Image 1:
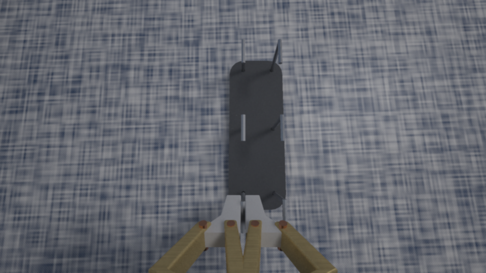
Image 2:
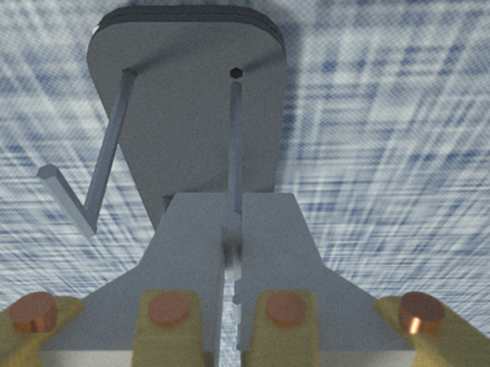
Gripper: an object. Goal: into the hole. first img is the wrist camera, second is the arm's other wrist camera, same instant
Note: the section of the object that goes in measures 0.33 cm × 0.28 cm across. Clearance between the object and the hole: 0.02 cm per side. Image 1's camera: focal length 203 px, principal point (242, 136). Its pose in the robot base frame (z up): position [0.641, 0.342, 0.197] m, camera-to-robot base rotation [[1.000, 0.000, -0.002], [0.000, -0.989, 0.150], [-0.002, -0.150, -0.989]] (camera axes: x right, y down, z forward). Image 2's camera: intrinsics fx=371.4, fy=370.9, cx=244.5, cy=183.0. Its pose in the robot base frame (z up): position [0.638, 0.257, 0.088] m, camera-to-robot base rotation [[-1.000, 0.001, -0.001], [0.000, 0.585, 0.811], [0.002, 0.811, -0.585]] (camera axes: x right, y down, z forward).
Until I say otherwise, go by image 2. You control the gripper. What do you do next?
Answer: It's lined up and straight, so push it straight in.
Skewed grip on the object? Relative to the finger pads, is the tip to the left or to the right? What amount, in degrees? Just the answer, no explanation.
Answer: 0°
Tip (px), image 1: (243, 193)
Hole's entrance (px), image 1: (243, 193)
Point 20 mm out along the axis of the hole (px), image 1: (243, 196)
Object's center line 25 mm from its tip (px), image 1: (243, 198)
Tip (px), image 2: (236, 85)
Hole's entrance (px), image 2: (236, 73)
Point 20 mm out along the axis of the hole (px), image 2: (235, 128)
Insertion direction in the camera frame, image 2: [0.00, -0.81, 0.58]
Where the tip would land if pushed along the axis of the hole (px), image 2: (236, 73)
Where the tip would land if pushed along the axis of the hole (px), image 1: (243, 193)
